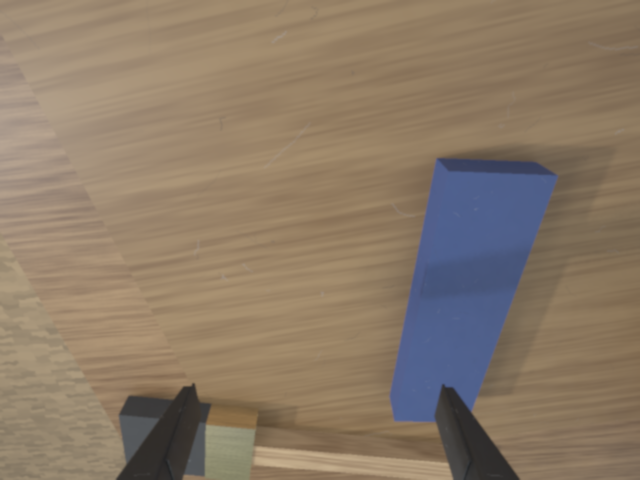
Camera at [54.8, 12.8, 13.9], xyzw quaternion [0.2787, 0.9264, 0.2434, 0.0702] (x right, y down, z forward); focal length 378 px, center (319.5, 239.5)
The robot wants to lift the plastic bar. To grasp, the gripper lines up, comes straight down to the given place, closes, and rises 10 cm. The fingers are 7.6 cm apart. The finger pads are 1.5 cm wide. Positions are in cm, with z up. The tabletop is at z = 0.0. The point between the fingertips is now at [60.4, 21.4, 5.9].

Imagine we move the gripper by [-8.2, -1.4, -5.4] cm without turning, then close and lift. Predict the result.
It's held firmly, and lifts cleanly.

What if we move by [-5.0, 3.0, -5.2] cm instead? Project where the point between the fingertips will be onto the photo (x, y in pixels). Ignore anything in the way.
[451, 293]

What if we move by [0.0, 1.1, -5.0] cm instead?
[332, 317]

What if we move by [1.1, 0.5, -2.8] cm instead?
[303, 357]
